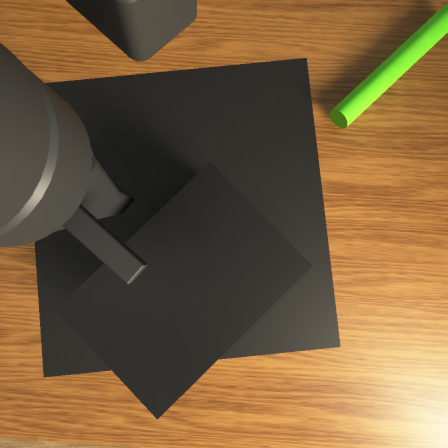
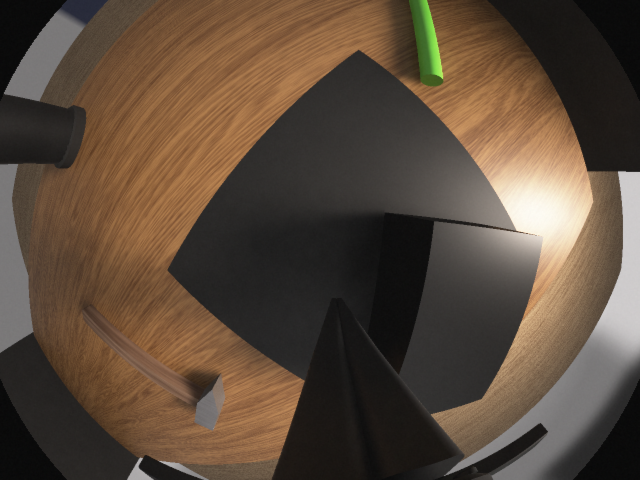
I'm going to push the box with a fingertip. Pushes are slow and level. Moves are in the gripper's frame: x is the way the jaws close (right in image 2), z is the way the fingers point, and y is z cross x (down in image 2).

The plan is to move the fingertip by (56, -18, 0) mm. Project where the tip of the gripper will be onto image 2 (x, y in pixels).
(418, 278)

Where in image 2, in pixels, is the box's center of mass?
(444, 315)

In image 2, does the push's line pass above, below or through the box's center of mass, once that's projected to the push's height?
Above it

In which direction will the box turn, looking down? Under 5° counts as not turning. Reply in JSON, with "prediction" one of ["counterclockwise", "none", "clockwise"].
{"prediction": "clockwise"}

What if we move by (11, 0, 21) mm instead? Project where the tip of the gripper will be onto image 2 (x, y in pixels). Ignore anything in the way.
(349, 293)

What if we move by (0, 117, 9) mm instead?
(332, 403)

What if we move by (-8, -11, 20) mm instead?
(323, 281)

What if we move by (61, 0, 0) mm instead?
(420, 301)

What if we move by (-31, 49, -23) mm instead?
(291, 382)
